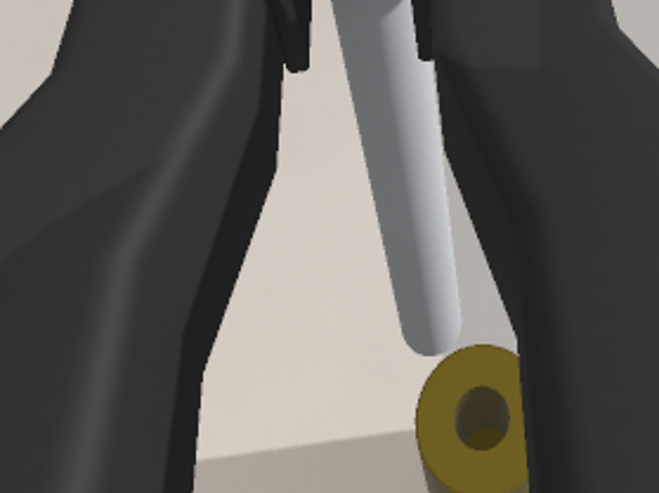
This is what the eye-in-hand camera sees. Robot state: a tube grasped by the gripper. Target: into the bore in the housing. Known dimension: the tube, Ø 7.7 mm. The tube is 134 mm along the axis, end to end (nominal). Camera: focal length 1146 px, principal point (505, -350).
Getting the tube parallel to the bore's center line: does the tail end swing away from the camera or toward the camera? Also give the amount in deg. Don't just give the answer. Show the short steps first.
Tip at (431, 322)
50 mm back along its center line: (400, 138)
If it were straight, that would be at (401, 140)
The difference has a component of 2.5 px away from the camera
At about 9.81 px/mm, that's 2.5 / 9.81 = 0.3 mm
Its tail end leans asin(0.3 / 50) = 0° that way
=> 0 deg
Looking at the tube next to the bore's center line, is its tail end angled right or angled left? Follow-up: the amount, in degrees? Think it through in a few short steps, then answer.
Tip at (431, 322)
50 mm back along its center line: (400, 138)
If it were straight, that would be at (401, 140)
The difference has a component of 0.0 px right
At about 10.23 px/mm, that's 0.0 / 10.23 = 0.0 mm
Its tail end leans asin(0.0 / 50) = 0° that way
=> 0 deg
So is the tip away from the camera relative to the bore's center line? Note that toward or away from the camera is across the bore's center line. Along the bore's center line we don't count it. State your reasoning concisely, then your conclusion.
Tip at (431, 322), bore at (481, 417)
Gap along the axis ≈ 30.8 mm
Pushed straight in, it lands at (443, 398)
Its miss has a component of 26.7 px away from the camera
Scale that way ≈ 7.93 px/mm
Offset = 26.7 / 7.93 = 3.4 mm
=> Yes
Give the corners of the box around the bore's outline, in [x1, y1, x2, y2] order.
[453, 386, 509, 450]
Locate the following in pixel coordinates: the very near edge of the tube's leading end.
(435, 355)
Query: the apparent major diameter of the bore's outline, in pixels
65 px
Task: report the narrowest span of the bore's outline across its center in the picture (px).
55 px
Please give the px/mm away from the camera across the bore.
8.0
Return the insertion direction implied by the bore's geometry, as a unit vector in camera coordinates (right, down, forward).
[0.02, 0.75, 0.66]
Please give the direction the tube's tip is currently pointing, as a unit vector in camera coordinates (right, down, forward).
[0.02, 0.75, 0.66]
